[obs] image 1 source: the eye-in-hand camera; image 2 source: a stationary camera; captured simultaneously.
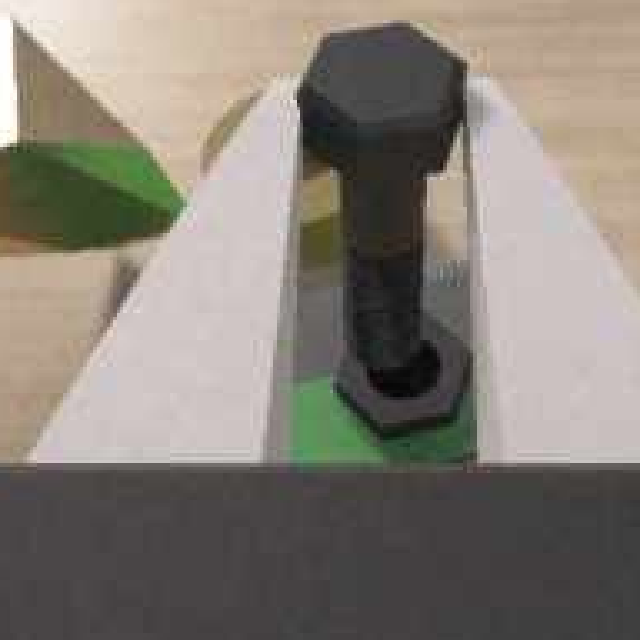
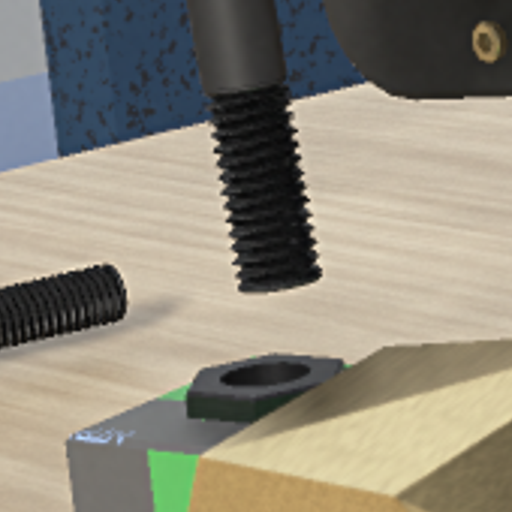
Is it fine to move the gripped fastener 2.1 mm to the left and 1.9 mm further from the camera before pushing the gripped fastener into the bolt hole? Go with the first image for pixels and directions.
Not yet. That move goes the wrong way. Swing the gripped fastener's top 5 deg to the left, pivoting on its bottom. Move the gripped fastener 2.1 mm to the right and 1.9 mm further from the camera. Then push it straight in.
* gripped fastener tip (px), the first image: [382, 338]
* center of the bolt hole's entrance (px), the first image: [403, 366]
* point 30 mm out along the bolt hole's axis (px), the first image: [382, 226]
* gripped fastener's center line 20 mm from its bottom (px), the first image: [382, 239]
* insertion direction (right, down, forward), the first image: [0.10, 0.73, 0.68]
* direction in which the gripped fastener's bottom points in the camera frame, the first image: [0.00, 0.73, 0.68]
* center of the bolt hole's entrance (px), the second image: [265, 374]
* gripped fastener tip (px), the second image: [280, 284]
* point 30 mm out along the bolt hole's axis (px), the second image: [235, 114]
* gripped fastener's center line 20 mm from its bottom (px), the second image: [249, 109]
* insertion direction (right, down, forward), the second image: [0.09, 0.97, 0.24]
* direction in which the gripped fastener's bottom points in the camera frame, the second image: [0.16, 0.97, 0.18]
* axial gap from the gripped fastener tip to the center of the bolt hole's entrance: 10.2 mm
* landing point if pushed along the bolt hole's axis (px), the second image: [290, 371]
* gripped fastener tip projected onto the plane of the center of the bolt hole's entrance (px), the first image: [390, 381]

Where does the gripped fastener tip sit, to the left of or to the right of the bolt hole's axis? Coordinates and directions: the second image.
right
